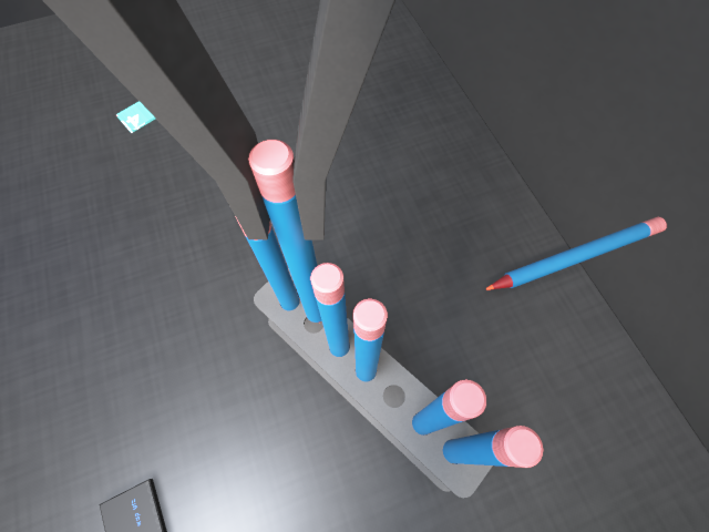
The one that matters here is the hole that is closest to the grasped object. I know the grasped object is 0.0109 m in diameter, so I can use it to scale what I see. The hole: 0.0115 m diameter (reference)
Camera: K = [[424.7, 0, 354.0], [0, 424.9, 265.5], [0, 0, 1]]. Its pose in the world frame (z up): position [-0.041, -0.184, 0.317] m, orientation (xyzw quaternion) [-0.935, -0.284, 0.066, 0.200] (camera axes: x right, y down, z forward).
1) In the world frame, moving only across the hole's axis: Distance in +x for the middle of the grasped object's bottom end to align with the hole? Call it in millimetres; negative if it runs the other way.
-3.3
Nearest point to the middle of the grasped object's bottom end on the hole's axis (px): [313, 320]
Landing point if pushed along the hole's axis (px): [320, 324]
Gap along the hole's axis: 4.9 mm
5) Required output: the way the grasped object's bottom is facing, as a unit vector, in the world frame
[0.00, 0.00, -1.00]
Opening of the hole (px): [314, 323]
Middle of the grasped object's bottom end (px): [319, 321]
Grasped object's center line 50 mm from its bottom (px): [309, 288]
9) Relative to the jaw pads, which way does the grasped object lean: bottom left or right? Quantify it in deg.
Right, 1°
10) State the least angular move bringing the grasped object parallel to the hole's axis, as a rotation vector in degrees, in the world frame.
[0, 0, 0]
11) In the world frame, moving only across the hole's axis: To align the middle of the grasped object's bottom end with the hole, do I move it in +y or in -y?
-y
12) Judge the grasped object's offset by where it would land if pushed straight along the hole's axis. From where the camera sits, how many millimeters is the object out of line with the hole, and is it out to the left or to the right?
3.1 mm, to the right
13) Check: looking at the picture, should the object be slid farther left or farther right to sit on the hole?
Farther left
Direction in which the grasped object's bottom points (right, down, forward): [0.01, 0.41, 0.91]
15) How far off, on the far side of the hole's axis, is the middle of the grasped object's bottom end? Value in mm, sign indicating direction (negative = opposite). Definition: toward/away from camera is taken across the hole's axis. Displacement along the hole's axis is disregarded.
-1.8
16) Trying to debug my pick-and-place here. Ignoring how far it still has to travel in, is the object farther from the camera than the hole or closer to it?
Closer
